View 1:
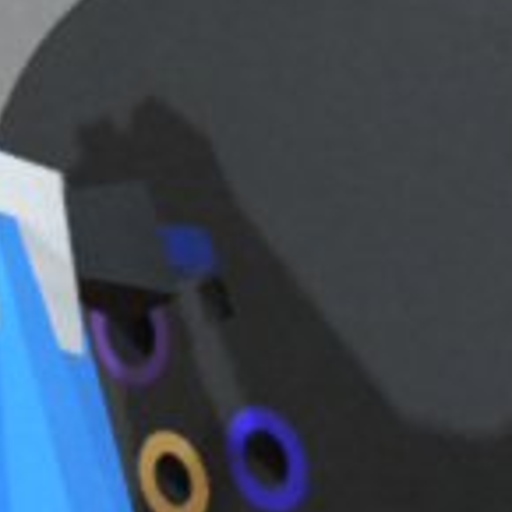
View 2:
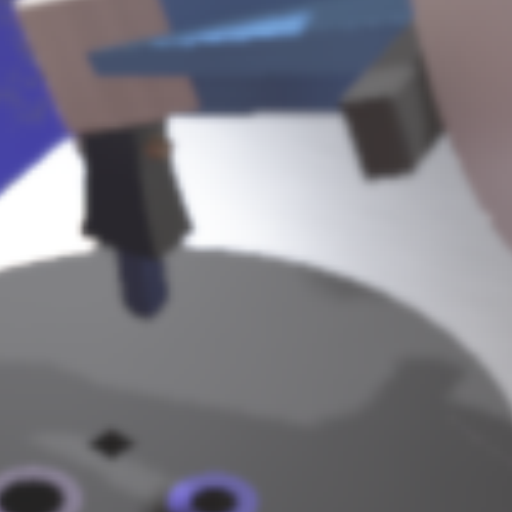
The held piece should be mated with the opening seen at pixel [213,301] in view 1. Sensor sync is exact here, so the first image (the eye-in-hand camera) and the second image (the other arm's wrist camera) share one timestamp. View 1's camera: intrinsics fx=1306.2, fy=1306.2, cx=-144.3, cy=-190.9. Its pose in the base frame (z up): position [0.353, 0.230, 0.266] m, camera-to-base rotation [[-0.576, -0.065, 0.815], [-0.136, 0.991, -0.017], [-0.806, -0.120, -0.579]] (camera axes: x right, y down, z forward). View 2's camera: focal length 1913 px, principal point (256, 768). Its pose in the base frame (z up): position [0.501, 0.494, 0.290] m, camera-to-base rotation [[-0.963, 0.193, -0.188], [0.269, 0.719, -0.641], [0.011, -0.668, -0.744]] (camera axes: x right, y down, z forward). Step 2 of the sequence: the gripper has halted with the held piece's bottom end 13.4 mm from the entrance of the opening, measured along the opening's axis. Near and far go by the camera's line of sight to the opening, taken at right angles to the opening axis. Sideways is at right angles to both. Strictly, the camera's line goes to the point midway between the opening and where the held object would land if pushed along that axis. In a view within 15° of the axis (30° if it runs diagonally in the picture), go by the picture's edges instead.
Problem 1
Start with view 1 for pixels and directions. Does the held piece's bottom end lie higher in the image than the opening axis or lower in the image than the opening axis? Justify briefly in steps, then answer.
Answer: Tip at (205, 255), opening at (213, 301)
Gap along the axis ≈ 13.4 mm
Pushed straight in, it lands at (274, 247)
Its miss has a component of 45.7 px up in the image
Scale that way ≈ 8.36 px/mm
Offset = 45.7 / 8.36 = 5.5 mm
So: Higher
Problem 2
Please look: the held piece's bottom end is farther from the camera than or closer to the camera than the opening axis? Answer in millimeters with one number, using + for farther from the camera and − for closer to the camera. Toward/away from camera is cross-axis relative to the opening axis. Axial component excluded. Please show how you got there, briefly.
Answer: View 1: tip at (205, 255), opening at (213, 301)
View 2: tip at (147, 314), opening at (111, 444)
Let g be the gap along the axis, d the offset away from view 1's camera, and s the offset downward in view 1
s ≈ -5.5 mm
In view 1 it looks -0.2 mm out along the axis: 0.64 g + 0.77 d + 0.02 s = -0.2
In view 2 it looks 17.4 mm out along the axis: 0.78 g - 0.37 d - 0.5 s = 17.4
Solving: g = 13.4 mm, d = -11.3 mm
So: -11.3
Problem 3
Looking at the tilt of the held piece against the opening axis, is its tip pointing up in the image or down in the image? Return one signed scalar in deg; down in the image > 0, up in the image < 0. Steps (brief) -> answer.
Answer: Tip at (205, 255)
20 mm back along its center line: (83, 246)
If it were straight, that would be at (88, 269)
The difference has a component of 23.9 px up in the image
At about 9.5 px/mm, that's 23.9 / 9.5 = 2.5 mm
Its back end leans asin(2.5 / 20) = 7° that way, so its tip points down in the image
So: 7
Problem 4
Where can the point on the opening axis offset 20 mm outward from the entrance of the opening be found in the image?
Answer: (108, 317)
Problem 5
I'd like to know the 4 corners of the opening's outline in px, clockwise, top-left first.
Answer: (194, 287), (221, 277), (234, 316), (206, 325)
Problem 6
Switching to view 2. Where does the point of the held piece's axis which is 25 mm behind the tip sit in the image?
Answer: (124, 142)
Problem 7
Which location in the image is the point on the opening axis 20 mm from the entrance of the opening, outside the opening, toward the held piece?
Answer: (104, 323)
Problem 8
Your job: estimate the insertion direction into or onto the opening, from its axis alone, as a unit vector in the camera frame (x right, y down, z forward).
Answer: [-0.01, 0.67, 0.74]
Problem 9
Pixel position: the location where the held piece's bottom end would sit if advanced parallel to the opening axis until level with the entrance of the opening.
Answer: (150, 393)
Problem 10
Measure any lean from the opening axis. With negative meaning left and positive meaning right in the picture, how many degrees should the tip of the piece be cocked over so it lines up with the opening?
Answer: -5°
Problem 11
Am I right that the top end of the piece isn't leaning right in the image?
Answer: Yes
